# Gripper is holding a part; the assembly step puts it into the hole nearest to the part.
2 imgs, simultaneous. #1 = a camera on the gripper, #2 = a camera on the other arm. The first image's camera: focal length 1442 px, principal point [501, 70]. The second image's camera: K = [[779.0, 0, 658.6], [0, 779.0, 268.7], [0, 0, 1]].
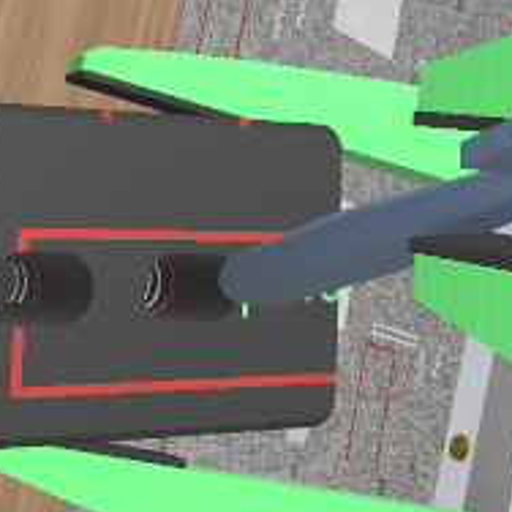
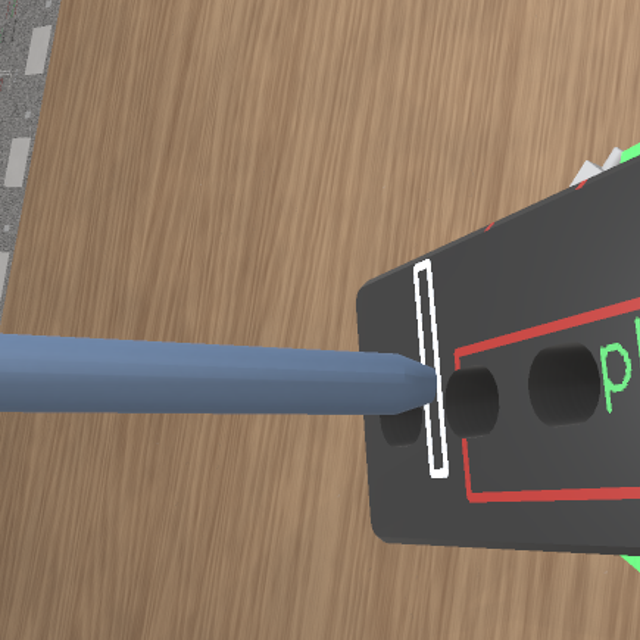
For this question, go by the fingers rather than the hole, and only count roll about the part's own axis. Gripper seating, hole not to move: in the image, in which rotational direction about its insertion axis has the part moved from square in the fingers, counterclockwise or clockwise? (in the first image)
Clockwise
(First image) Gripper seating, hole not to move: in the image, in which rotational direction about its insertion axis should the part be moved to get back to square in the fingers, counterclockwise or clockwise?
Counterclockwise
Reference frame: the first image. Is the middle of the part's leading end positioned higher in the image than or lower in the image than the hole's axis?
higher
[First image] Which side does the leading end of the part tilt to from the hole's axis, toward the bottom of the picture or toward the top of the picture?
down
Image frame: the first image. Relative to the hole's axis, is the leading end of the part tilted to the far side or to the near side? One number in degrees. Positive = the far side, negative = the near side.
11
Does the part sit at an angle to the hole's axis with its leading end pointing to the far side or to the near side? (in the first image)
far side
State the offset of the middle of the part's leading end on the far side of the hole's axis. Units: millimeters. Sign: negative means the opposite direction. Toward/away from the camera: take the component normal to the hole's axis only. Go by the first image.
0.1
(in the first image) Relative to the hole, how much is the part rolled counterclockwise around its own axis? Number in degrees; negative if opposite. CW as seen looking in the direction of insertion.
-6
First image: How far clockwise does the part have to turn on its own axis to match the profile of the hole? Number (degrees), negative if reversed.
-6
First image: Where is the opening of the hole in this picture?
[192, 288]
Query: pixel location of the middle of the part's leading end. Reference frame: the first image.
[251, 283]
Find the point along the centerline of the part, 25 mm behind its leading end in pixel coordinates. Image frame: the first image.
[309, 262]
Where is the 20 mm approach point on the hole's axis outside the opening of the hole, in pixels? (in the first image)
[254, 293]
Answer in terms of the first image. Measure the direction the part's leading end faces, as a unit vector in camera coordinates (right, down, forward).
[-0.42, 0.22, 0.88]
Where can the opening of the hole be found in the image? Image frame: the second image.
[562, 384]
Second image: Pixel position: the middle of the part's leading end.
[427, 385]
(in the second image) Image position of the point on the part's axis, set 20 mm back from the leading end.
[215, 379]
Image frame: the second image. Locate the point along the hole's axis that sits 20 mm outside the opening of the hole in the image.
[413, 399]
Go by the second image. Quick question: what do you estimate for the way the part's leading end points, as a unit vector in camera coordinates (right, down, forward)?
[0.83, 0.11, 0.55]
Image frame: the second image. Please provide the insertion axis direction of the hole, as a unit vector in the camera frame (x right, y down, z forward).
[0.70, 0.03, 0.71]
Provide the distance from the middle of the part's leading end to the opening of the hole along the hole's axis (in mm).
18.4
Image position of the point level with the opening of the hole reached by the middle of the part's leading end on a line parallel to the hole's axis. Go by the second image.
[562, 374]
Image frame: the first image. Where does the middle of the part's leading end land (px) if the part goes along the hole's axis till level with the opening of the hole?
[194, 279]
